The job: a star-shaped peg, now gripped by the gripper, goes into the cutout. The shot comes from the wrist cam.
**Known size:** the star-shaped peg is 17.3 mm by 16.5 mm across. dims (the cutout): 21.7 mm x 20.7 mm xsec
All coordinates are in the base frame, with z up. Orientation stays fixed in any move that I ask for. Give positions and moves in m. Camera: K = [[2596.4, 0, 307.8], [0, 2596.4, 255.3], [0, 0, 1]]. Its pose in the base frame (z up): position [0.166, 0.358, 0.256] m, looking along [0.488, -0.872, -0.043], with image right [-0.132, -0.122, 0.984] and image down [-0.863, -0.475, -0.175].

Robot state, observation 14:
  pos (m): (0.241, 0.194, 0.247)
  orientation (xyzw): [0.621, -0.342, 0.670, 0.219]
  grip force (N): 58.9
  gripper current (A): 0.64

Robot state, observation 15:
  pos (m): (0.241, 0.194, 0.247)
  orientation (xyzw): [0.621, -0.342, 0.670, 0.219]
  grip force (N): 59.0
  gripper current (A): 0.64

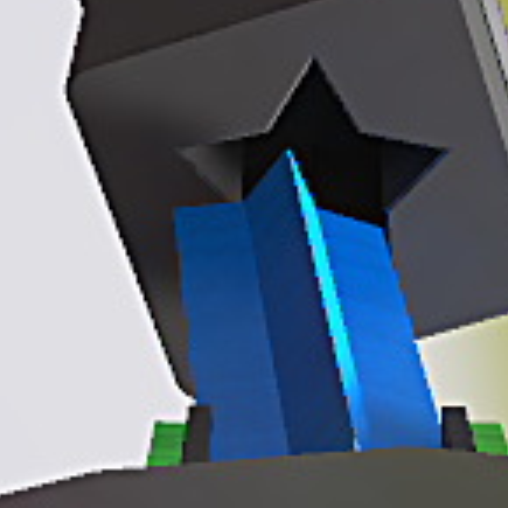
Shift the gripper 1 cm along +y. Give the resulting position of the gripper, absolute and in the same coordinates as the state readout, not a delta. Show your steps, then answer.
Now at (0.241, 0.194, 0.247)
Move by (0.000, 0.010, 0.000)
x: 0.241 + 0.000 = 0.241
y: 0.194 + 0.010 = 0.204
z: 0.247 + 0.000 = 0.247
Final answer: (0.241, 0.204, 0.247)
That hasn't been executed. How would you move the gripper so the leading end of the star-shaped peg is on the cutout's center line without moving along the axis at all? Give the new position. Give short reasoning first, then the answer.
Now at (0.241, 0.194, 0.247)
Move by (0.002, 0.003, 0.004)
x: 0.241 + 0.002 = 0.243
y: 0.194 + 0.003 = 0.197
z: 0.247 + 0.004 = 0.251
Final answer: (0.243, 0.197, 0.251)
